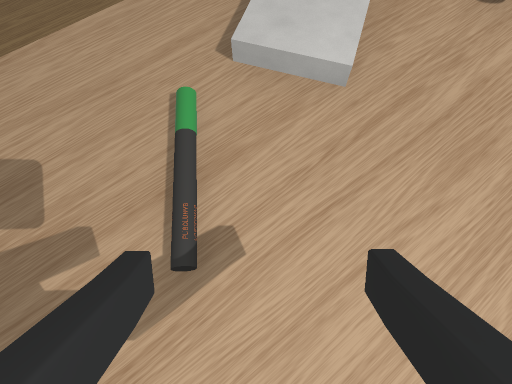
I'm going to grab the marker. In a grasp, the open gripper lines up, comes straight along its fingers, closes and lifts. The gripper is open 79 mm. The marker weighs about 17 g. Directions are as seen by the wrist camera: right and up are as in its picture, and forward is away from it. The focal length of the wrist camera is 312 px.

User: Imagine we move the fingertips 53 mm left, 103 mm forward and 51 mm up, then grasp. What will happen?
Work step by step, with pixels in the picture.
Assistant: Open fingertips: [125, 162] and [237, 161]
Their height above the table: 13 mm
Way in: clear.
The fingers overlap it by 11 mm from their tips.
Width at the pads: 15 mm
Once gripped, the pads press on it about 5° from head-on.
Weight: about 17 g
Center of mass: [185, 169]
The pads can hold that.
Answer: It's held firmly, and lifts cleanly.
